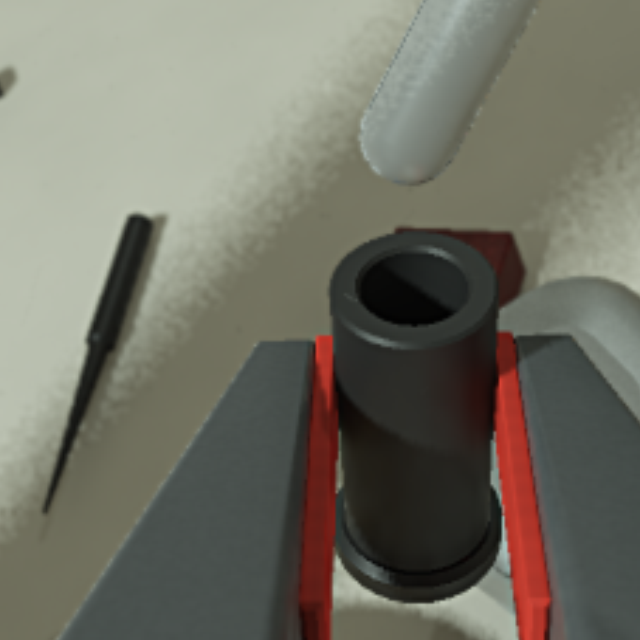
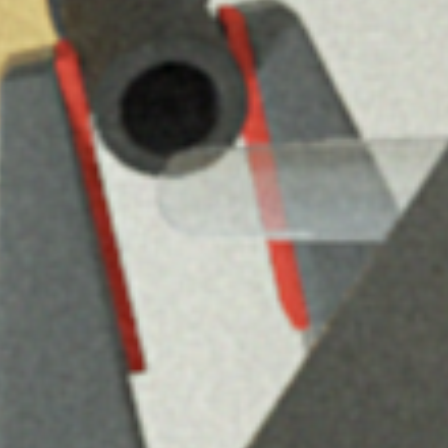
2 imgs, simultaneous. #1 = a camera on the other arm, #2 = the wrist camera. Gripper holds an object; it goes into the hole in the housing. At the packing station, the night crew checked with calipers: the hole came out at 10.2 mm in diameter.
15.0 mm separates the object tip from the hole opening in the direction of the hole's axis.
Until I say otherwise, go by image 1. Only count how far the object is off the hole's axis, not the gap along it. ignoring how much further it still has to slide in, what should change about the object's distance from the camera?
make it farther
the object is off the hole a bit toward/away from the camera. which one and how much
toward, 2.4 mm
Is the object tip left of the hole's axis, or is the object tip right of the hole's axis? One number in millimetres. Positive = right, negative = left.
-2.1
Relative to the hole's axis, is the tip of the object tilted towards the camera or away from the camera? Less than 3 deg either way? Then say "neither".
Towards
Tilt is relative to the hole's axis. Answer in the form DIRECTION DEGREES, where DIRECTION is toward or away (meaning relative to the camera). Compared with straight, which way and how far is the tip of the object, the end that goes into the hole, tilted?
toward 17
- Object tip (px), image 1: [387, 176]
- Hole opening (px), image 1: [413, 284]
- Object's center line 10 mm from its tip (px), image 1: [442, 74]
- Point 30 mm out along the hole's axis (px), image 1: [410, 7]
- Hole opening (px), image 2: [172, 108]
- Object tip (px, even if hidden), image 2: [178, 193]
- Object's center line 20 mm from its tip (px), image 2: [300, 190]
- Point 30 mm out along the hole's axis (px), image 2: [221, 230]
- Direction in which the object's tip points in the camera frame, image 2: [-0.70, 0.08, 0.71]
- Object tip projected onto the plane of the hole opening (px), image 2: [156, 134]
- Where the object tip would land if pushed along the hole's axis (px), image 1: [391, 303]
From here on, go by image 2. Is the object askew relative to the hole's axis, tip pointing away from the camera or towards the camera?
Away
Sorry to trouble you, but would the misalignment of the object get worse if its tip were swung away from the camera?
Yes
